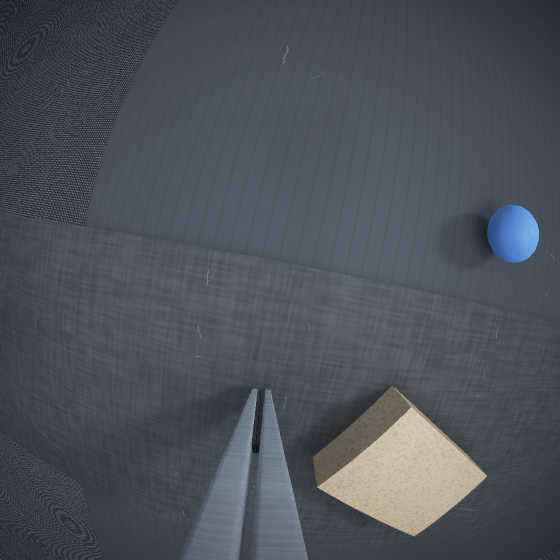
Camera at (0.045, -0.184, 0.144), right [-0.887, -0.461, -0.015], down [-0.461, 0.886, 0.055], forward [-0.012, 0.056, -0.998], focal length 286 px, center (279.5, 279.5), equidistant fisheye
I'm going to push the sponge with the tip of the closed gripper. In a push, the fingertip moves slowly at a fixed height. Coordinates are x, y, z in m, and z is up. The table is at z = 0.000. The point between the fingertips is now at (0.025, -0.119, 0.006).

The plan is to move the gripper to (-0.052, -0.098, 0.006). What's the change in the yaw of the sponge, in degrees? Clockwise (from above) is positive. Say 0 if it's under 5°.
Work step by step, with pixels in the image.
The push goes from (261, 393) to (360, 466).
In the image, it goes mostly right.
The center of mass is at (407, 472). Projected to the push's height, it's at (403, 465).
The push's line passes below the center of mass.
Pushing right, below the center of mass, turns it counterclockwise.
Answer: -18
